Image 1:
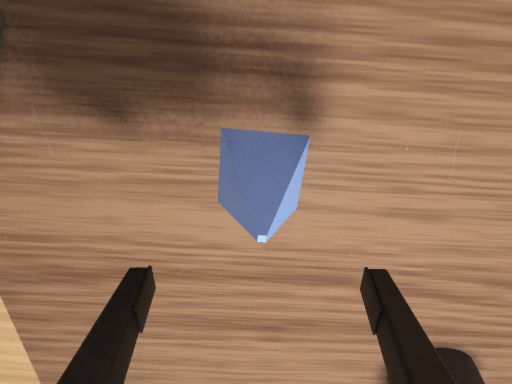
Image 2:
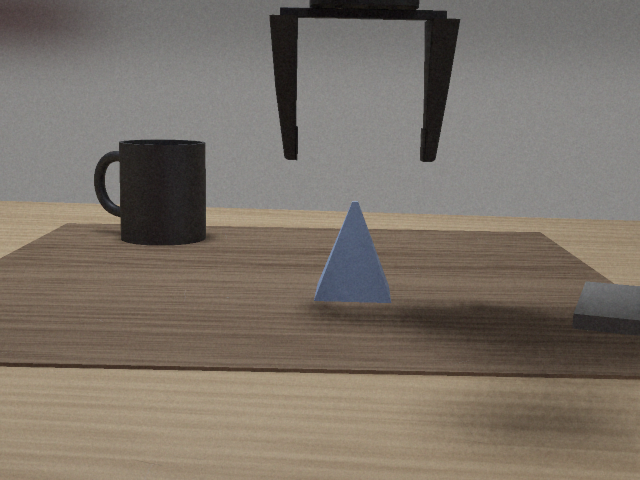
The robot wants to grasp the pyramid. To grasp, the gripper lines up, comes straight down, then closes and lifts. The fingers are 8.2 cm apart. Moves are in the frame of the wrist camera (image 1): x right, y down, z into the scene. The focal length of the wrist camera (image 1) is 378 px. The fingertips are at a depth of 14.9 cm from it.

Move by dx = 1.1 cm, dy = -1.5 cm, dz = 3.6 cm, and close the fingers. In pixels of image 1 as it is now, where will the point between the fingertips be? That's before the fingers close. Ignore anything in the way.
(280, 229)

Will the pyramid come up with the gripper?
Yes

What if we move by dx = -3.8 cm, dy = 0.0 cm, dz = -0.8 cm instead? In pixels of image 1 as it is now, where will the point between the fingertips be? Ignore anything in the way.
(155, 282)

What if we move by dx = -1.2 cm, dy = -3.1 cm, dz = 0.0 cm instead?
(226, 198)

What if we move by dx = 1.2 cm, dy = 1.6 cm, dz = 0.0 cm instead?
(287, 317)
